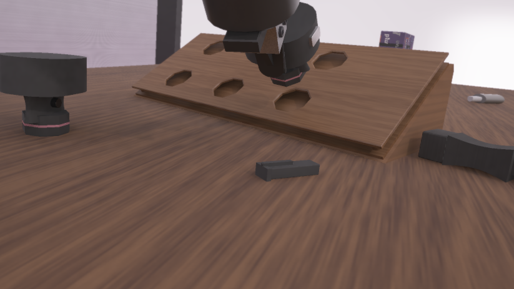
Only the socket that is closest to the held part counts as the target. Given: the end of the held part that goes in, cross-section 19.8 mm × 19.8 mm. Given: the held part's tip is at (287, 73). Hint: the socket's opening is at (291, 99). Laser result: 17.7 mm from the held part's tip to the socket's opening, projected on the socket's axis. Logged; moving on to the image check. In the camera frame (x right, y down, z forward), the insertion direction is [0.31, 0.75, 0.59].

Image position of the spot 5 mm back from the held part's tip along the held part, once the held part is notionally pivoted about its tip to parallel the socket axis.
(285, 66)
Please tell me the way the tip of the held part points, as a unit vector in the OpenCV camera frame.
[0.25, 0.61, 0.75]
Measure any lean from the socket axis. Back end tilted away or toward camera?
toward
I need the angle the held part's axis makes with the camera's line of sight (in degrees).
47°
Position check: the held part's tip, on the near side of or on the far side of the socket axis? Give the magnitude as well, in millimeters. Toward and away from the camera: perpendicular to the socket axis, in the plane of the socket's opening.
Near side, 0.8 mm
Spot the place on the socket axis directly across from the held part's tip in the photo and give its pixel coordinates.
(284, 74)
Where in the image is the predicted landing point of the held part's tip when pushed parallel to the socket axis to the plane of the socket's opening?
(294, 99)
